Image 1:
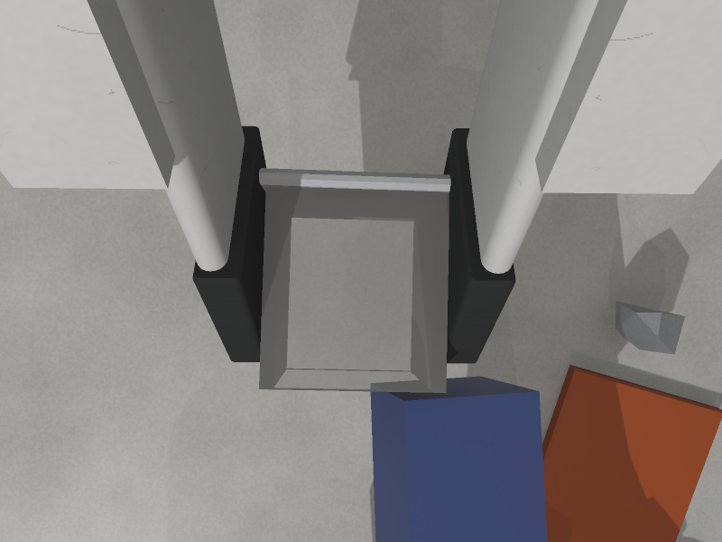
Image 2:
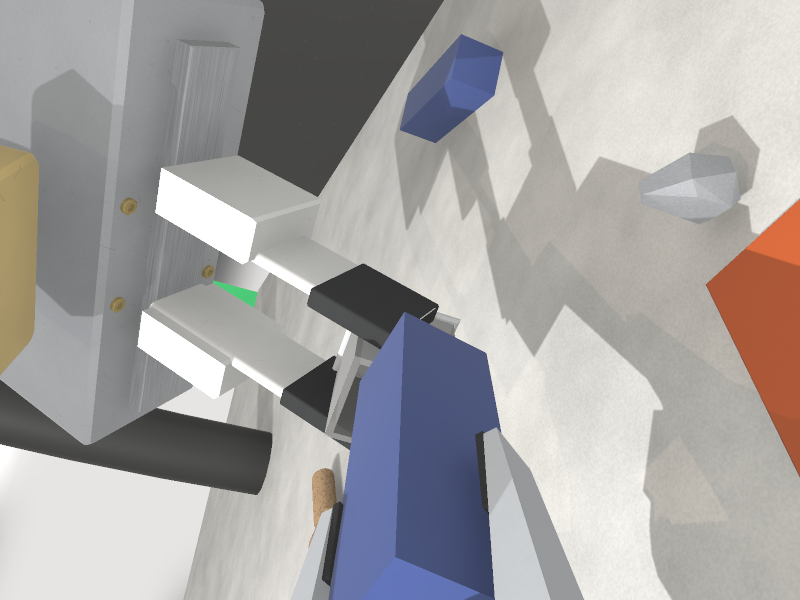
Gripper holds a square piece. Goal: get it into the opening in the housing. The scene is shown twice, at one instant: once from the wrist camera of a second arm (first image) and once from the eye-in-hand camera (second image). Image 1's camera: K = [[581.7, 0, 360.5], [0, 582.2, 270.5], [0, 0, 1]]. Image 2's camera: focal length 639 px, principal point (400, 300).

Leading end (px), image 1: (447, 386)
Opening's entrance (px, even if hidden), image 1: (350, 378)
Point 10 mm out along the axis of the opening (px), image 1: (349, 437)
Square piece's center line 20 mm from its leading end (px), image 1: (452, 501)
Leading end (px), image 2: (422, 367)
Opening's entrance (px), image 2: (389, 412)
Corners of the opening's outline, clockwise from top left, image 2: (359, 364), (448, 391), (416, 456), (333, 432)
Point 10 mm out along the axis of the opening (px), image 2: (387, 438)
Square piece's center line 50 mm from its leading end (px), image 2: (424, 518)
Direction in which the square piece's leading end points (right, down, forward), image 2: [0.02, -0.44, 0.90]
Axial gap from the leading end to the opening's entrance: 1.4 mm
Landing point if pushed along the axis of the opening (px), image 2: (422, 364)
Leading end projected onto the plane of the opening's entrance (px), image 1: (447, 378)
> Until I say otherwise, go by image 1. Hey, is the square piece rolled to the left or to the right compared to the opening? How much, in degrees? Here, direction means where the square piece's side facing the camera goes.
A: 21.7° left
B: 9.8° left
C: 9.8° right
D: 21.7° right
C
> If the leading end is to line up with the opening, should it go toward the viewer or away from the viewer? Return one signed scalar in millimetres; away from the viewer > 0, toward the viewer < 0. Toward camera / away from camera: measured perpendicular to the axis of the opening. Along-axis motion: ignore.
-4.7
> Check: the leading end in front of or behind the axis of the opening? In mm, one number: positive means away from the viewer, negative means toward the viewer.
4.7
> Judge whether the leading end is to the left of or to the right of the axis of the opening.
Right
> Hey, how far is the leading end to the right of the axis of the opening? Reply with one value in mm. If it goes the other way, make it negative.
17.1
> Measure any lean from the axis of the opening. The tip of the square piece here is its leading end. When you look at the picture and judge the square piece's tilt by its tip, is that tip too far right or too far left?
The tip is too far left.
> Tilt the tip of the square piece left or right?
Right
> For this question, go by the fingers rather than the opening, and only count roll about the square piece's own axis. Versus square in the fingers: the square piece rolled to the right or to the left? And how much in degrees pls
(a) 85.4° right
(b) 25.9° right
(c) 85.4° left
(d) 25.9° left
d
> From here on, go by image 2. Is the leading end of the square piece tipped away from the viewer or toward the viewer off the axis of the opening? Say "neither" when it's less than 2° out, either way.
Away
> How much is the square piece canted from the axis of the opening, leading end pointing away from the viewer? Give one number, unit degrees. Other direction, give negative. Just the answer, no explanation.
3.4
